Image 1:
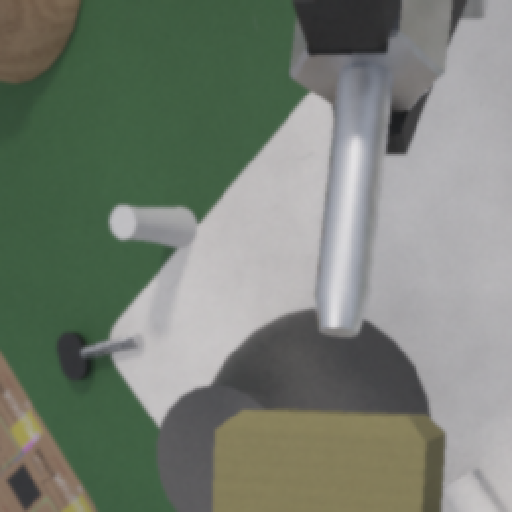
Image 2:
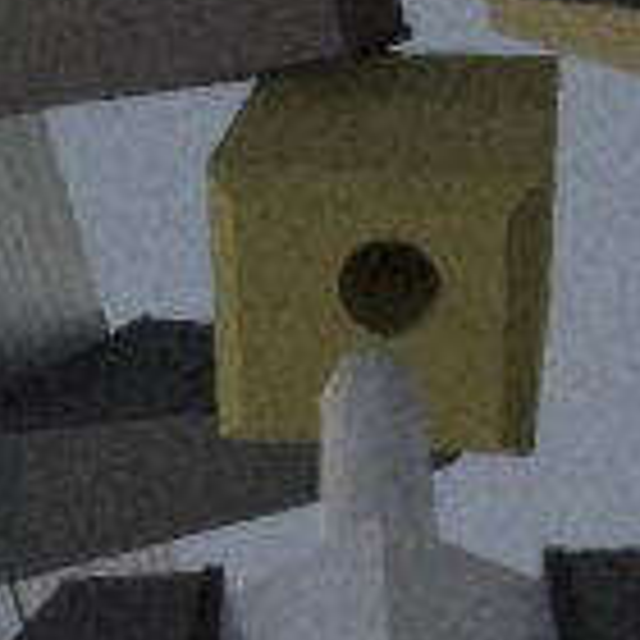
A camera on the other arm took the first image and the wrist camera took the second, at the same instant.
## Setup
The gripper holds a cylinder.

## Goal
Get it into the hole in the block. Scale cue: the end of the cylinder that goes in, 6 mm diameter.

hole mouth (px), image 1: [319, 411]
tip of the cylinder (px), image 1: [338, 331]
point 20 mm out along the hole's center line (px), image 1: [327, 220]
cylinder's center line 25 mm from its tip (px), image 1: [362, 103]
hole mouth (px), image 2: [389, 288]
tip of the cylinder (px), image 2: [371, 373]
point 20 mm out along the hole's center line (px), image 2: [343, 441]
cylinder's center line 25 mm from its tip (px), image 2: [386, 623]
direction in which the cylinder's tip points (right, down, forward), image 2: [0.00, -0.47, 0.88]
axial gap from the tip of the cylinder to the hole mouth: 8 mm
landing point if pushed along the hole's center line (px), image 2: [389, 313]
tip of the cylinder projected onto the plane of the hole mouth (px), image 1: [334, 411]
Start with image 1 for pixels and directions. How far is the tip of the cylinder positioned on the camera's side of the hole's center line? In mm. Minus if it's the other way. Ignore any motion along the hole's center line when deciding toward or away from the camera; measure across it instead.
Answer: 0
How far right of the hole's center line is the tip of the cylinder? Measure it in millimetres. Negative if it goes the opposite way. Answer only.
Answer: 2
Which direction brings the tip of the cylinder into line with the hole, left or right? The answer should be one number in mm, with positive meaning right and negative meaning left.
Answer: -2
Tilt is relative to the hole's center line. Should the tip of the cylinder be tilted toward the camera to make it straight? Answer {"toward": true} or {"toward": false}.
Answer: {"toward": false}
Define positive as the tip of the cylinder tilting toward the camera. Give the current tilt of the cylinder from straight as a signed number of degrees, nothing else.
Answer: 8.7
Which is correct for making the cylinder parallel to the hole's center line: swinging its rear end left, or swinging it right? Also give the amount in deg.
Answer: left, 3.5°
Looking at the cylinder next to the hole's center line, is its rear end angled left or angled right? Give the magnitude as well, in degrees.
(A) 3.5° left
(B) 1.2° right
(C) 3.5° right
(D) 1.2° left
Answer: C
